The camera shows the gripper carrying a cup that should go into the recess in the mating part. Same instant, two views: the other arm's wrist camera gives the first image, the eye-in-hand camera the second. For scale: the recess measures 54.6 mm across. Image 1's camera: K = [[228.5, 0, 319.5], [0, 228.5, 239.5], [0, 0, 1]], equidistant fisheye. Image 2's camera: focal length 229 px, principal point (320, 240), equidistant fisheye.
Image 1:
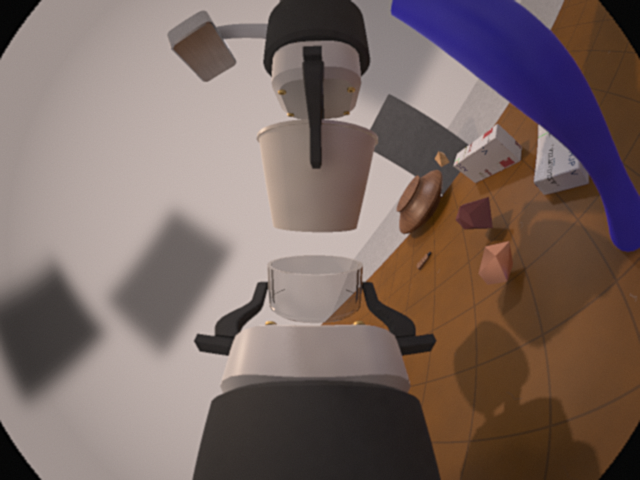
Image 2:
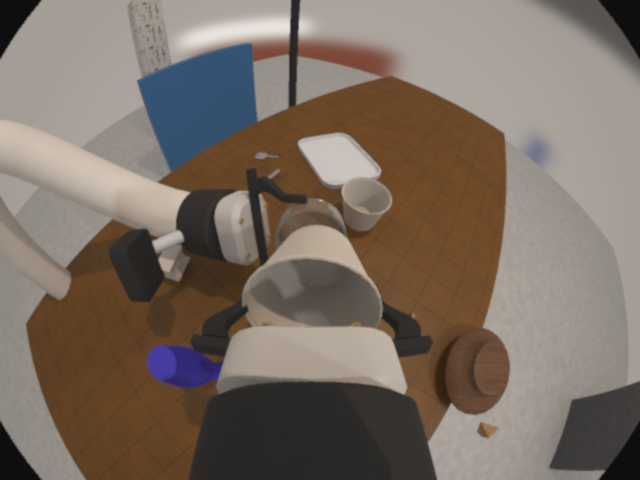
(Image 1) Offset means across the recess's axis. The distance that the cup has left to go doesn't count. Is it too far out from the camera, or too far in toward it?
Too far out from the camera, 4.5 mm.
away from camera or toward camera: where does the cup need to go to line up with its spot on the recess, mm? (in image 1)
toward camera, 4.5 mm
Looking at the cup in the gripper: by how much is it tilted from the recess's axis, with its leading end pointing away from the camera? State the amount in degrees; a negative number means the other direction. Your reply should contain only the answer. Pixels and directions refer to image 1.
4.6
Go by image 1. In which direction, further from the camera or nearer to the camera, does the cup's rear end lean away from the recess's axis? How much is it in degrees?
4.6° nearer
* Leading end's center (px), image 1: (315, 225)
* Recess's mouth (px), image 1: (315, 263)
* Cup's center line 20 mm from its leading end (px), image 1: (315, 193)
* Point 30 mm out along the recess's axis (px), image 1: (315, 214)
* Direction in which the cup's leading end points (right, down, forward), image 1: [-0.03, 0.98, 0.19]
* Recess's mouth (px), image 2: (311, 243)
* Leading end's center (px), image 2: (317, 258)
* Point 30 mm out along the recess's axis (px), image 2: (311, 264)
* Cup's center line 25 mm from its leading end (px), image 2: (314, 280)
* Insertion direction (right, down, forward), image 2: [-0.03, -0.47, 0.88]
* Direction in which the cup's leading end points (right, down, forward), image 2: [0.05, -0.48, 0.87]
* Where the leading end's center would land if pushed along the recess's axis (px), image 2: (317, 243)
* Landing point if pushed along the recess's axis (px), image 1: (315, 261)
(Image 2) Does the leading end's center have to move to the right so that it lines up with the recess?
No
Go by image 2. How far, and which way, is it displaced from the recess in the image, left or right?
4.5 mm right
